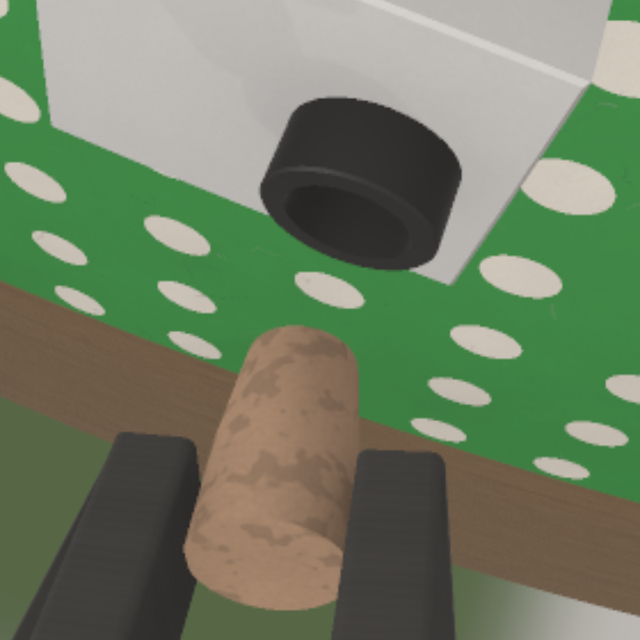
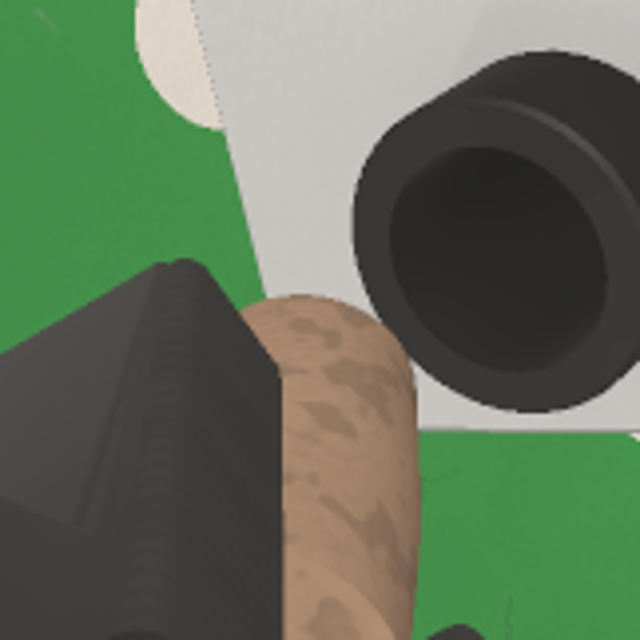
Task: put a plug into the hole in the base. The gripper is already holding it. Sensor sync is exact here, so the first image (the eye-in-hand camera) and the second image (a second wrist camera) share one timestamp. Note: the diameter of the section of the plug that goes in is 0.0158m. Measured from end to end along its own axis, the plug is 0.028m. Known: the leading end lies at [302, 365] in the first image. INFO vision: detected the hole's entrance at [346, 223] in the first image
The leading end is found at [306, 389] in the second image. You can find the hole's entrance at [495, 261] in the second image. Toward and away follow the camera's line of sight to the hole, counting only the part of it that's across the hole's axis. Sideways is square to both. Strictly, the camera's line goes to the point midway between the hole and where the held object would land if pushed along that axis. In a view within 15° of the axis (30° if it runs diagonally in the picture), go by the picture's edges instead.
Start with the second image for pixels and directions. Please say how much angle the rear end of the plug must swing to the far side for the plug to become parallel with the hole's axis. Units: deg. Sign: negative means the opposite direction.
+19.0
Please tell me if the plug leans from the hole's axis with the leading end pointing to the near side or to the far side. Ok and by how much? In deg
far side, 19.0°
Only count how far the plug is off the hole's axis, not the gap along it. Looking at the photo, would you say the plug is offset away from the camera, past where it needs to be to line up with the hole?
Yes
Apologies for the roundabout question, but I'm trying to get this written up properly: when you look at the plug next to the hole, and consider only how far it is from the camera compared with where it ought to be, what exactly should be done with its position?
Move it closer to the camera
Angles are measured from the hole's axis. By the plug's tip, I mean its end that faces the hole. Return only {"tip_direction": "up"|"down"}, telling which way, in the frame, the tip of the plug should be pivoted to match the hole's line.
{"tip_direction": "down"}
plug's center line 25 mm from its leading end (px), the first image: [271, 541]
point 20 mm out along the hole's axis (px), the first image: [289, 372]
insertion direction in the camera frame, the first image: [0.30, -0.77, 0.57]
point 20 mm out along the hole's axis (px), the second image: [324, 389]
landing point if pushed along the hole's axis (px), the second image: [456, 279]
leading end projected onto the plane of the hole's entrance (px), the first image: [351, 237]
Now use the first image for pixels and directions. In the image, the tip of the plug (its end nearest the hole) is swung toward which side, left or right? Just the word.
left
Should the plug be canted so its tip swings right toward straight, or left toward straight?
Right
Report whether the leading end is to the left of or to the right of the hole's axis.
right
